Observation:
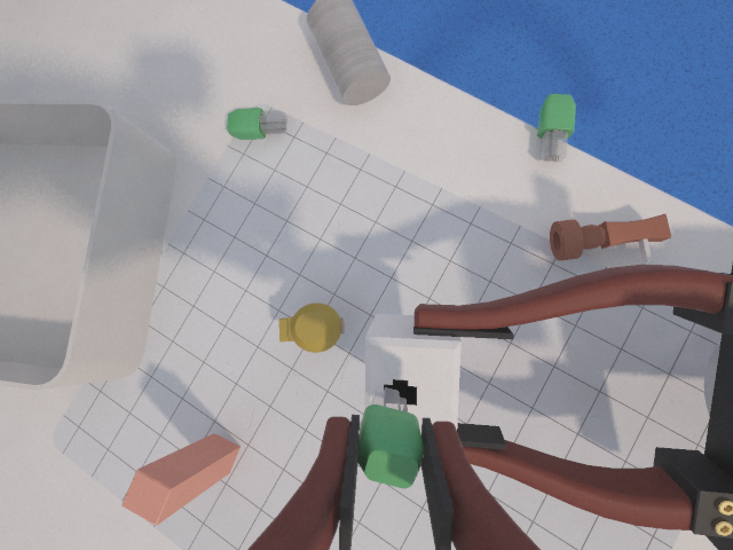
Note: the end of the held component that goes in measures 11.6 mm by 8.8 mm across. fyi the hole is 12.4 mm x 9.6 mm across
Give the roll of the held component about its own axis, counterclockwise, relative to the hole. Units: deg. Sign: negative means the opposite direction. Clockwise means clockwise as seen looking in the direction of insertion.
-14

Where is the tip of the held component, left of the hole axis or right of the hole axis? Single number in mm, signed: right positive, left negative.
-4.0
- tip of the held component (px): x=387, y=402
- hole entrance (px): x=400, y=394
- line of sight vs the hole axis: 26°
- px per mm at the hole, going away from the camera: 2.5
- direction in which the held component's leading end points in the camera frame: [0.03, -0.15, 0.99]
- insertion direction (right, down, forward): [0.14, -0.15, 0.98]
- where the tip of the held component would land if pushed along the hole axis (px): x=389, y=393
